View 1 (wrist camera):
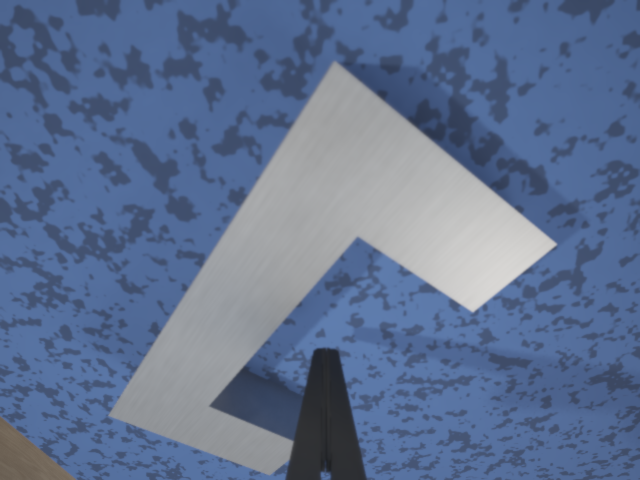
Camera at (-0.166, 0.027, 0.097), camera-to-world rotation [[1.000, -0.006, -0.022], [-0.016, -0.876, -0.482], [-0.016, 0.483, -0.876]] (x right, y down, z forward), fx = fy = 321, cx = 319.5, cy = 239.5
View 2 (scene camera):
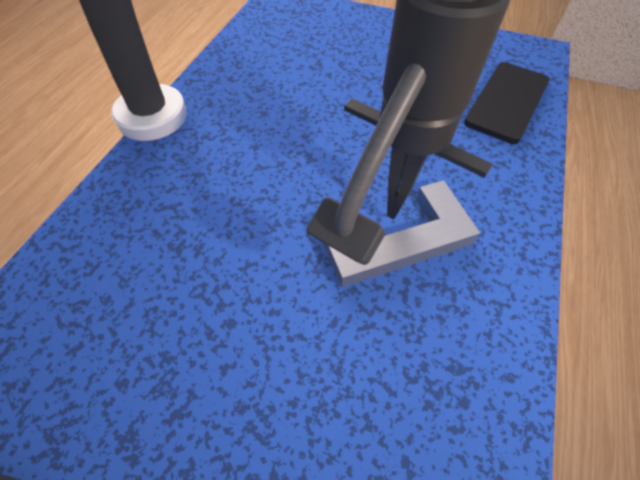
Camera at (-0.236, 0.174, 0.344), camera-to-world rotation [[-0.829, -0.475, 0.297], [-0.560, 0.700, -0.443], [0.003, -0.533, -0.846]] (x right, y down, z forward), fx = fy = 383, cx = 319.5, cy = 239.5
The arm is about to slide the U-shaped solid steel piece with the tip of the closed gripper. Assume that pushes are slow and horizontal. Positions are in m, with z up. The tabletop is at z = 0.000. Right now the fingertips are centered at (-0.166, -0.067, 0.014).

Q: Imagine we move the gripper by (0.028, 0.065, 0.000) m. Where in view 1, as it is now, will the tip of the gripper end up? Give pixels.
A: (429, 180)

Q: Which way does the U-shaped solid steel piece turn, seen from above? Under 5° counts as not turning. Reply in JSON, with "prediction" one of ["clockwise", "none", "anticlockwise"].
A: {"prediction": "anticlockwise"}

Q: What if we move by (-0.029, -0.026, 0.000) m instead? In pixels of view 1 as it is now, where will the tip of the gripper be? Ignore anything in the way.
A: (254, 398)

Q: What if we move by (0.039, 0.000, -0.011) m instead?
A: (425, 331)

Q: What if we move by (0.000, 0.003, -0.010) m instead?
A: (325, 328)
